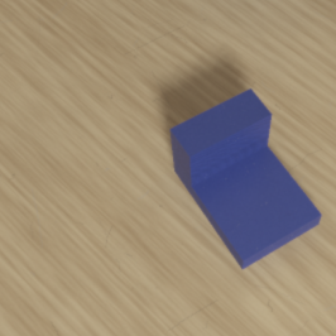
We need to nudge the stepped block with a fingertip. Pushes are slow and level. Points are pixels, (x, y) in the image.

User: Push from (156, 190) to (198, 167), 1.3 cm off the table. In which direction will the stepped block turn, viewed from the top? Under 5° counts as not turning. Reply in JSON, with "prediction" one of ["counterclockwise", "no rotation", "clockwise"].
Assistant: {"prediction": "clockwise"}
